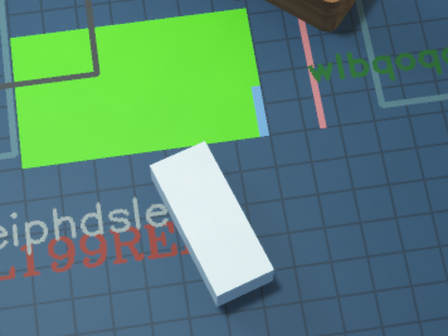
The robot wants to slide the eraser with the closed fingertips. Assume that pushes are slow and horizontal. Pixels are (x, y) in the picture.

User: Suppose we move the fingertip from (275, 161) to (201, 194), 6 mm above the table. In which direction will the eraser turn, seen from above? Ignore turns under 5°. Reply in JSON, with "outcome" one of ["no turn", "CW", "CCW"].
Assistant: {"outcome": "CCW"}
